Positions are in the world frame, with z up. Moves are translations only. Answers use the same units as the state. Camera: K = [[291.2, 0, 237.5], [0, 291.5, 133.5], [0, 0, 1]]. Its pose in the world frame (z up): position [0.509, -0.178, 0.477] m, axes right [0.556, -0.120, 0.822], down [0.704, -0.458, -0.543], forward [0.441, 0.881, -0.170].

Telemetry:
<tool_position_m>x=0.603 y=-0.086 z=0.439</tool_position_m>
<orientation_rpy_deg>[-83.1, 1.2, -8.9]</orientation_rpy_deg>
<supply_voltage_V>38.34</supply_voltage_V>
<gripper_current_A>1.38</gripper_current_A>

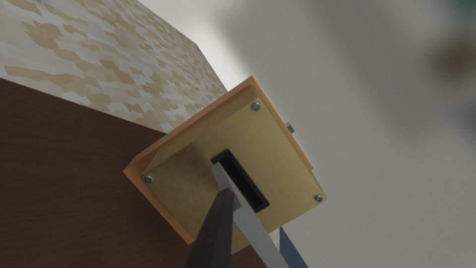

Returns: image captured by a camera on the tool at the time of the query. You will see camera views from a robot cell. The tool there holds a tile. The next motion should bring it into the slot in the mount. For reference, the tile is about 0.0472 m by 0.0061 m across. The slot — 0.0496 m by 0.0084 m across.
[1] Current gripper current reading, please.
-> 1.38 A
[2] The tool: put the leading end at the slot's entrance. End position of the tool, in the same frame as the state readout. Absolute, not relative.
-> x=0.615 y=-0.065 z=0.440
